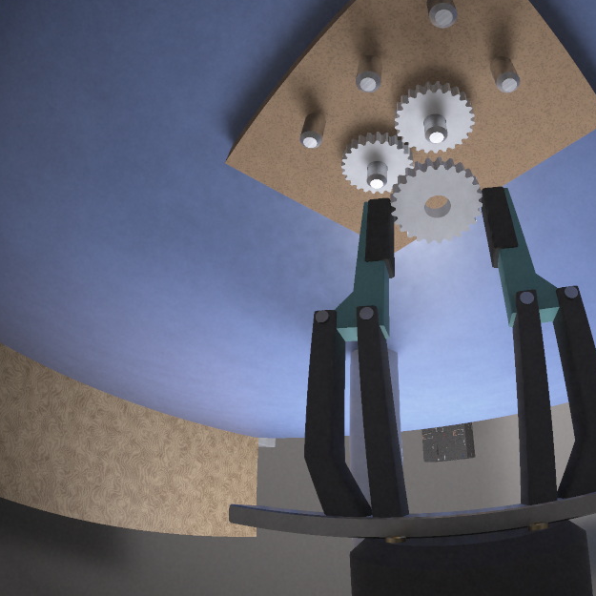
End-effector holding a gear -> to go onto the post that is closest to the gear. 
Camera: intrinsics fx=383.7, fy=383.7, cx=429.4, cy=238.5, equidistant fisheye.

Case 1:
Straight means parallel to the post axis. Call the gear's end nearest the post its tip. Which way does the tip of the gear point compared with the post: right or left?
Left

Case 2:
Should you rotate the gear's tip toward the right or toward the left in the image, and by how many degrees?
Toward the right, 4.1°

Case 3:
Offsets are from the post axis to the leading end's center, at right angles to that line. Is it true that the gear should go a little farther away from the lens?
No

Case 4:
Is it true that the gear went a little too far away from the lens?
Yes

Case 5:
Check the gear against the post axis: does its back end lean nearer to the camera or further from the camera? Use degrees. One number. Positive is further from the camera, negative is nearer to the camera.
-15.9

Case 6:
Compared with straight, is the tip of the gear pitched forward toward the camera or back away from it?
The tip is pitched back away from the camera.

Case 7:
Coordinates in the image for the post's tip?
x=436, y=137

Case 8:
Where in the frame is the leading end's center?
x=435, y=197

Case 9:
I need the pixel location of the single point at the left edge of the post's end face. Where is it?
x=429, y=138

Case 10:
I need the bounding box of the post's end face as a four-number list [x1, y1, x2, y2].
[429, 132, 443, 143]

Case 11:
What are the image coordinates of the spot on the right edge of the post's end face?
x=443, y=137

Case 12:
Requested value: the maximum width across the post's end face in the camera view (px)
14 px

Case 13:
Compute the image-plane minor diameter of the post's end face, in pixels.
11 px

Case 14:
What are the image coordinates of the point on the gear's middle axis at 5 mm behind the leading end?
x=437, y=204

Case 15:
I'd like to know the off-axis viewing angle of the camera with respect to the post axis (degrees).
38.9 degrees

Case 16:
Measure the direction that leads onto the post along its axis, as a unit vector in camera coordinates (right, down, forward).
[-0.06, -0.81, 0.59]

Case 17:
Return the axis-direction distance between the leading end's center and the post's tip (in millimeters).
26.6 mm

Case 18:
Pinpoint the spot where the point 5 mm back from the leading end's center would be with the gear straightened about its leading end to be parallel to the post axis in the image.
x=436, y=206

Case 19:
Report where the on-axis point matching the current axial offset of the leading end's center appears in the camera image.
x=441, y=179

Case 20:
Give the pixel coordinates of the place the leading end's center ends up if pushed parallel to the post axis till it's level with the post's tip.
x=431, y=155
